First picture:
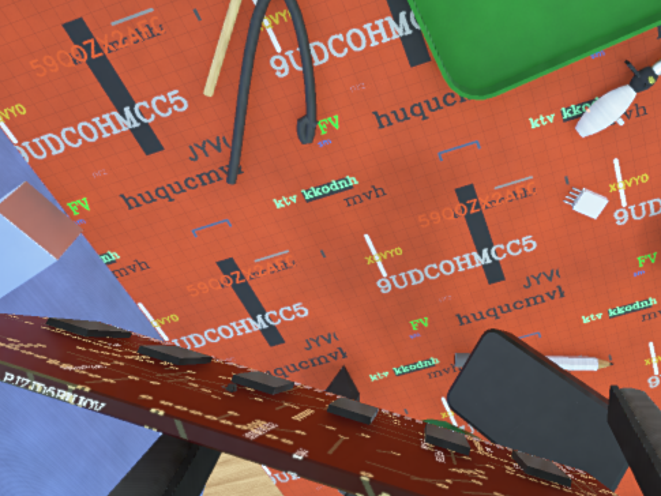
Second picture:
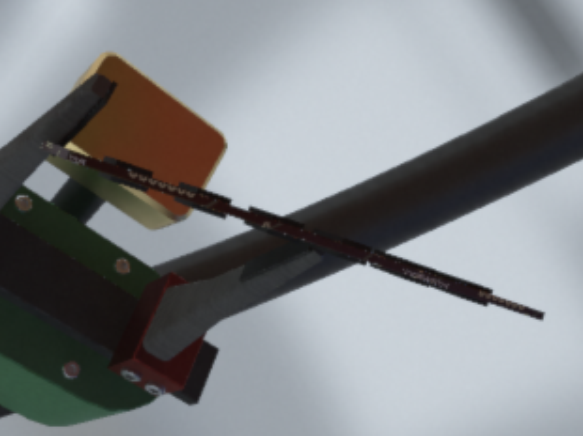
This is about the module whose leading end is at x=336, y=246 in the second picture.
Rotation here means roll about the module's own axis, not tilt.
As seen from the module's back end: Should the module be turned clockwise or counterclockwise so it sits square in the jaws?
counterclockwise
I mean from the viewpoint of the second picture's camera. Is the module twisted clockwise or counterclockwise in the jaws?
counterclockwise
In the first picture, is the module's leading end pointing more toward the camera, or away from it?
away
